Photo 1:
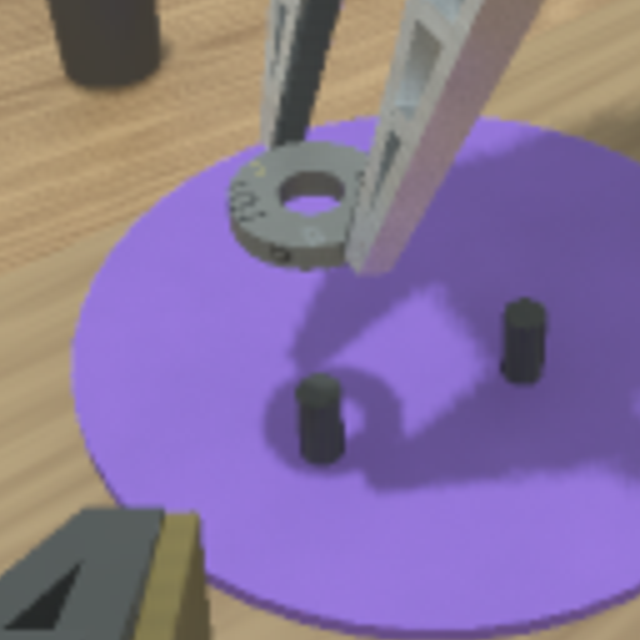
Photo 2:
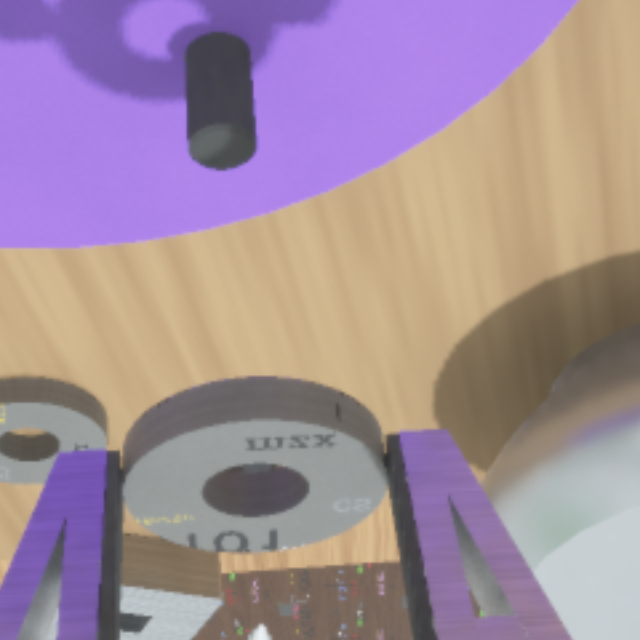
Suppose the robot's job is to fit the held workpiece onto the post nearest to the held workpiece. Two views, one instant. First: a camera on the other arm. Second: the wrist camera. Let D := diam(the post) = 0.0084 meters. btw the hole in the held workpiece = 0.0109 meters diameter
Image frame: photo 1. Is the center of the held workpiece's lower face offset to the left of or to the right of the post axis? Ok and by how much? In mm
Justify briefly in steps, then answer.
Leading end at [312, 216], post at [318, 388]
Gap along the axis ≈ 40.7 mm
Pushed straight on, it lands at [322, 393]
Its miss has a component of 3.7 px to the right
Scale that way ≈ 5.59 px/mm
Offset = 3.7 / 5.59 = 0.7 mm
Final answer: Right, 0.7 mm
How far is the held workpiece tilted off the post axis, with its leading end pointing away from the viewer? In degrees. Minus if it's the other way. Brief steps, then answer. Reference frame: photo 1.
Leading end at [312, 216]
10 mm back along its center line: [309, 166]
If it were straight, that would be at [309, 166]
The difference has a component of 0.0 px toward the viewer
At about 3.89 px/mm, that's 0.0 / 3.89 = 0.0 mm
Its rear end leans asin(0.0 / 10) = 0° that way
Final answer: 0
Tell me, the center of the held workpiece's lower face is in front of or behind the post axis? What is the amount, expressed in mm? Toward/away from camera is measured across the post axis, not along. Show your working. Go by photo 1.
Photo 1: leading end at [312, 216], post at [318, 388]
Photo 2: leading end at [252, 446], post at [222, 150]
Let g be the gap along the axis, d the offset away from photo 1's camera, and s the offset to the right in photo 1
s ≈ 0.7 mm
In photo 1 it looks 27.1 mm out along the axis: 0.69 g + 0.72 d = 27.1
In photo 2 it looks 30.5 mm out along the axis: 0.75 g - 0.24 d - 0.61 s = 30.5
Solving: g = 40.8 mm, d = -1.4 mm
Final answer: In front, 1.4 mm
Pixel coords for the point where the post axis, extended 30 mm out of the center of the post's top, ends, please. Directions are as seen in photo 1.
[311, 261]
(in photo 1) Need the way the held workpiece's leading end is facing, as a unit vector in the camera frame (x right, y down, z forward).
[0.01, 0.80, 0.60]
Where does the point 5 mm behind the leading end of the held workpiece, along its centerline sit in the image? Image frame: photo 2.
[255, 489]
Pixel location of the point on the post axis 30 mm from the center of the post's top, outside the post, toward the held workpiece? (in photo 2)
[233, 360]
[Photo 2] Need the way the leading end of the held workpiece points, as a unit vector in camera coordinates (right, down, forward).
[-0.04, -0.74, 0.67]
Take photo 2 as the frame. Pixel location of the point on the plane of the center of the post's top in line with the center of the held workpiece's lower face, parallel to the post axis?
[235, 149]
